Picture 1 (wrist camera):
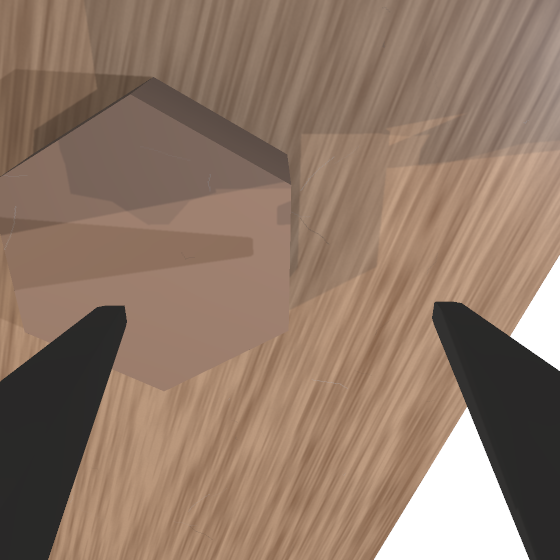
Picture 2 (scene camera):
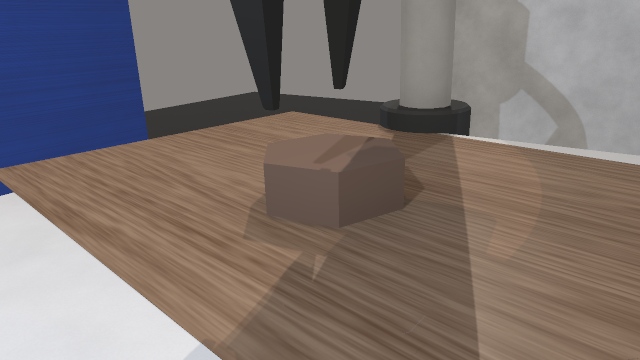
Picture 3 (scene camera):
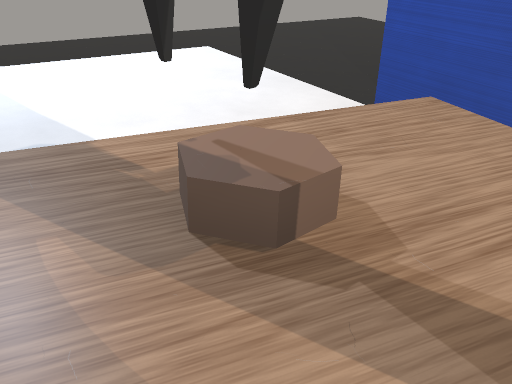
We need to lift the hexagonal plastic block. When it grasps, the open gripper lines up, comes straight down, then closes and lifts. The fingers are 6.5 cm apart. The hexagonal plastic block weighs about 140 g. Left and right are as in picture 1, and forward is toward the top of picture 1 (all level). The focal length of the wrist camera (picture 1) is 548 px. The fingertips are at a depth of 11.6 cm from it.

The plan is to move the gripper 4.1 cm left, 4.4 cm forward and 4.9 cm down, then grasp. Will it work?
No.
